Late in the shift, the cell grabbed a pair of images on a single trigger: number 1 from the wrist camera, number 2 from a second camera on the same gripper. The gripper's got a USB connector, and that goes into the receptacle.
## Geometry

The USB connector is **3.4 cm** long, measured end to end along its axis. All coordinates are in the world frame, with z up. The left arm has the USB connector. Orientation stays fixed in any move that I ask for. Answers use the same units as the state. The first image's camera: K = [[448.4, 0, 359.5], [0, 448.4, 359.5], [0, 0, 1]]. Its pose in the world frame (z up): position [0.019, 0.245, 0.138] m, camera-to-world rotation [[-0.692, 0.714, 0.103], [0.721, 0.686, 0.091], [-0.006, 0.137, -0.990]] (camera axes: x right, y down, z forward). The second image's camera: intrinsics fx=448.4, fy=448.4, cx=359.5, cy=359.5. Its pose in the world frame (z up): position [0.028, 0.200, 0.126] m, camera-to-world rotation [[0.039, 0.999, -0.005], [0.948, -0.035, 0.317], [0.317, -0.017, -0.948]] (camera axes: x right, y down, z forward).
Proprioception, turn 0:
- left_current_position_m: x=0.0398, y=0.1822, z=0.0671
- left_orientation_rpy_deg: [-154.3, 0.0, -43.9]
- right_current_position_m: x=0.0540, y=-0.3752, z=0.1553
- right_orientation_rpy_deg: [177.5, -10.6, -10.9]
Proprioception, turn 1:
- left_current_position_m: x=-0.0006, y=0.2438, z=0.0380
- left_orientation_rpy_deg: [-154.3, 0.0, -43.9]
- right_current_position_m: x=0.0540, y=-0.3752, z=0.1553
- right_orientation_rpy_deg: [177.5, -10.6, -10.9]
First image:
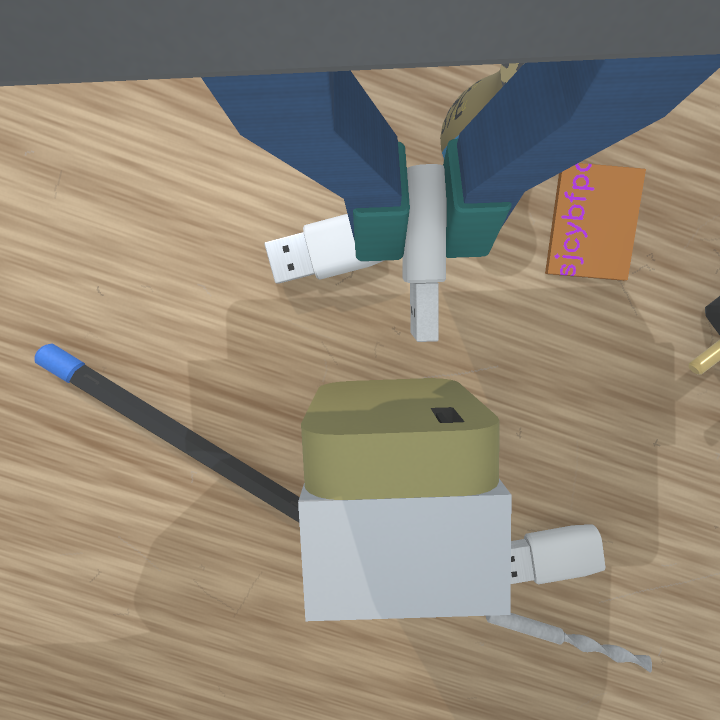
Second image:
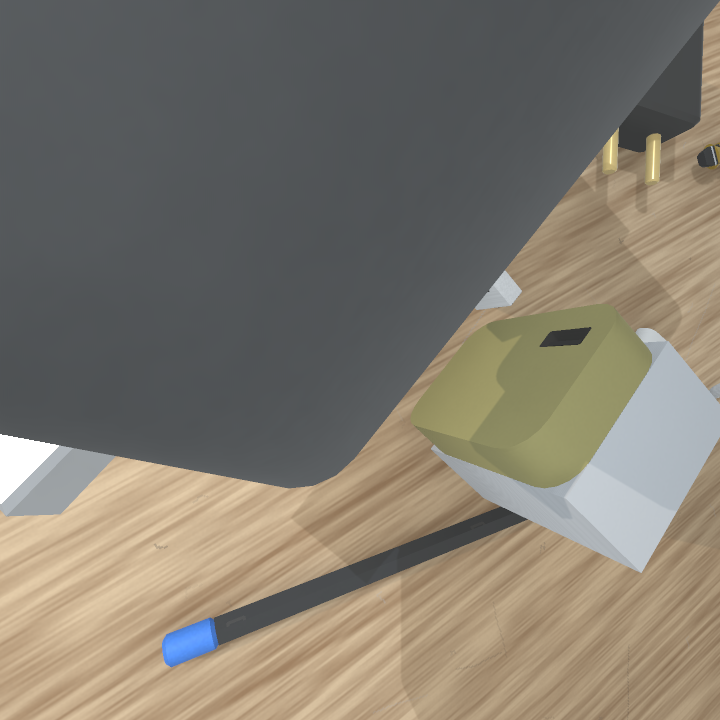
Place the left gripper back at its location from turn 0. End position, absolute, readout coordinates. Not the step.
x=0.0398, y=0.1822, z=0.0671
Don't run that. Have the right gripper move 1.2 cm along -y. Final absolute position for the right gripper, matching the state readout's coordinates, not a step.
x=0.0540, y=-0.3872, z=0.1553
